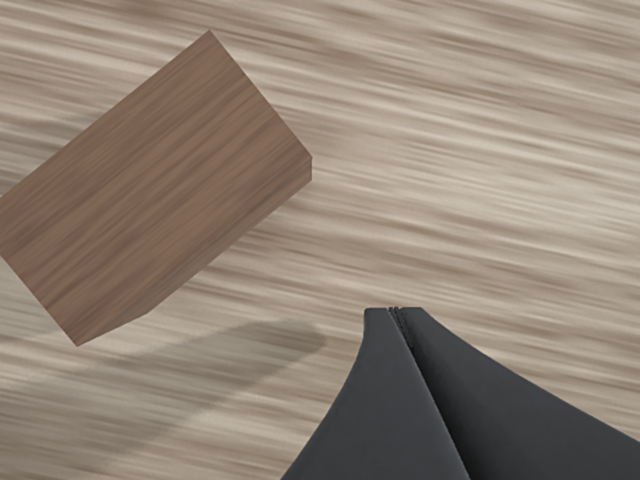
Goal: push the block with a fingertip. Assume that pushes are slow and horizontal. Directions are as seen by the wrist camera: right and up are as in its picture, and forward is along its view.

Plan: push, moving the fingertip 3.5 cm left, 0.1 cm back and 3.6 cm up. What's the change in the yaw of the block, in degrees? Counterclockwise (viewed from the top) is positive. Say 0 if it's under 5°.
24

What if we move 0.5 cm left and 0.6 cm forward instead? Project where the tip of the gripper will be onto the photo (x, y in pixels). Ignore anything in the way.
(370, 317)
